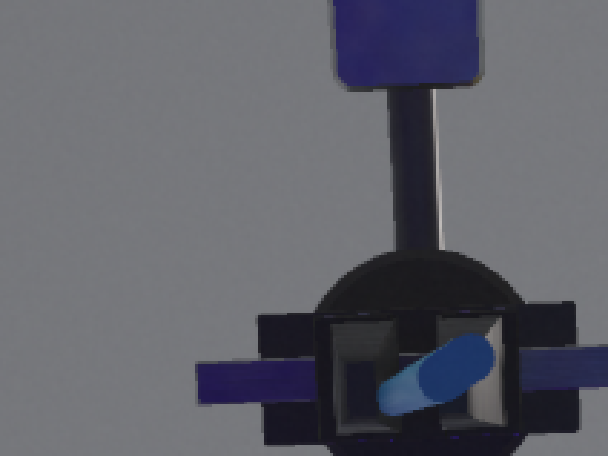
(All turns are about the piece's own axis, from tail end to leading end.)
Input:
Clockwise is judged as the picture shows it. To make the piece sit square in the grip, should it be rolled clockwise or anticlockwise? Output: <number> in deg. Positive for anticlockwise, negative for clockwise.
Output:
-31

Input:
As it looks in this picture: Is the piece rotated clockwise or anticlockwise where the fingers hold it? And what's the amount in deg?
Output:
Anticlockwise, 31°
